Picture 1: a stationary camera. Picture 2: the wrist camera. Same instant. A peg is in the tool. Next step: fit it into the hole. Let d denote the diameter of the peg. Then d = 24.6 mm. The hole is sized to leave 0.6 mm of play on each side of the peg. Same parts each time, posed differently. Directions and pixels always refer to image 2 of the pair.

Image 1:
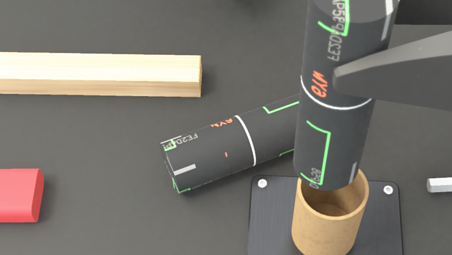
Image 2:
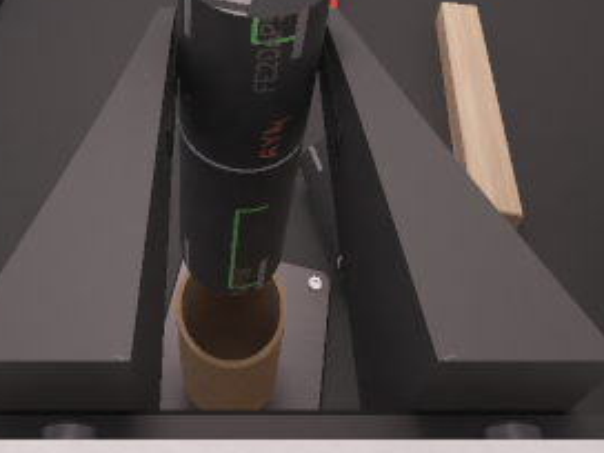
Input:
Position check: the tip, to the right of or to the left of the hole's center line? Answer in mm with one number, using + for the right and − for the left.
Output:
-0.5
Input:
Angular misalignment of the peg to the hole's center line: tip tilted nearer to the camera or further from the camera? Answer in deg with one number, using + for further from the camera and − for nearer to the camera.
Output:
0
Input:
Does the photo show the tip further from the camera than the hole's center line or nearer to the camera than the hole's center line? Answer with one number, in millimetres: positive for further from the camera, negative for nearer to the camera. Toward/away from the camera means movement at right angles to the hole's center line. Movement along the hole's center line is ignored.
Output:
5.0
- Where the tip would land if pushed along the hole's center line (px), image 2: [229, 282]
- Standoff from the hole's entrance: 21.3 mm

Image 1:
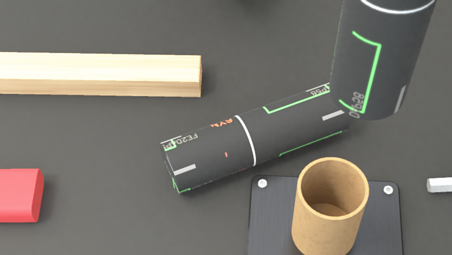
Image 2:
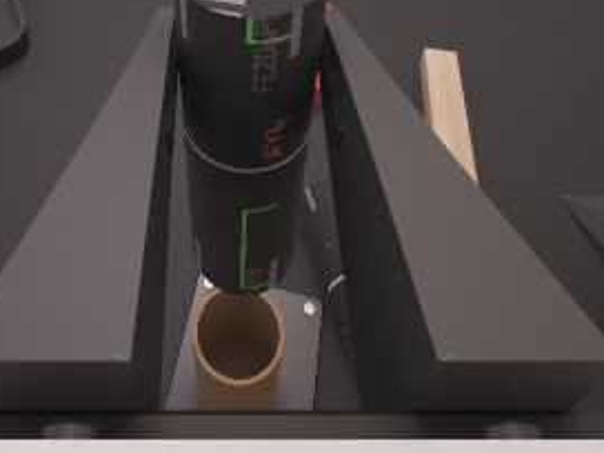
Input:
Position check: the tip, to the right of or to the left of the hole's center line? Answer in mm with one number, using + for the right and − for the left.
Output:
0.3
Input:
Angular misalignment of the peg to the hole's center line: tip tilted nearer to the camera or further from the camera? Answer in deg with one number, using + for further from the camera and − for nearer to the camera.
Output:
0
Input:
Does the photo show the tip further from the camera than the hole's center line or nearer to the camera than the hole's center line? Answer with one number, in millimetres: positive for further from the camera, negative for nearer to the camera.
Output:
-4.3
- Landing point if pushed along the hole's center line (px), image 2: [238, 346]
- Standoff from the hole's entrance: 63.6 mm

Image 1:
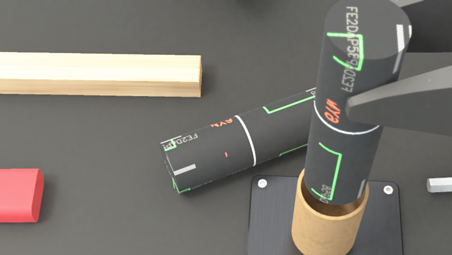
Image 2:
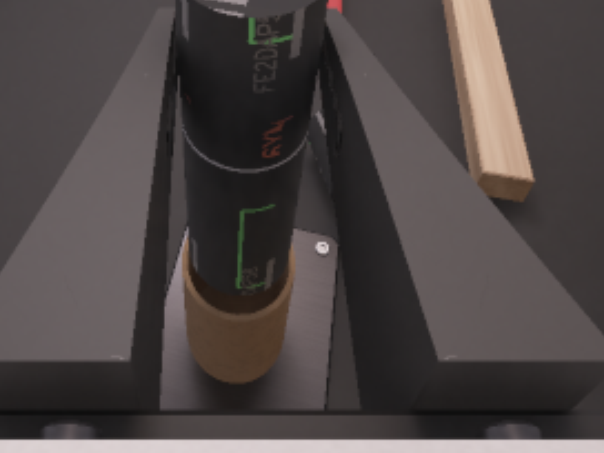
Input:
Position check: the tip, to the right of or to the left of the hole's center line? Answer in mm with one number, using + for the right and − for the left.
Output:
0.0
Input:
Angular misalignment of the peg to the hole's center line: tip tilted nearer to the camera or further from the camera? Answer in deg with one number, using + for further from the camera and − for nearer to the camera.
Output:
0
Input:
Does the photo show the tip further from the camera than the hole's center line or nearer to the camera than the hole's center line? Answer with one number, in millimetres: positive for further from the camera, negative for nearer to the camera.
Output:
0.0
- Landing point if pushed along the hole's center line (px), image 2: [238, 258]
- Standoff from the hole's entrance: 8.4 mm
